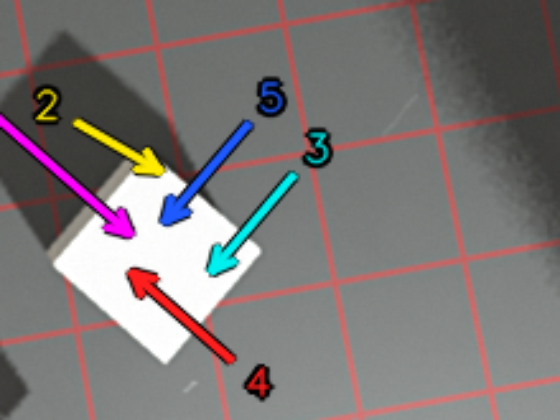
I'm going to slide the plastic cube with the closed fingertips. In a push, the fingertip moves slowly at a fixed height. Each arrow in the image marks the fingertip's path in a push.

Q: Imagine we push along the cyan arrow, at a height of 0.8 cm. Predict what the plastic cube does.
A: It slides, and turns clockwise by about 15° (seen from above).
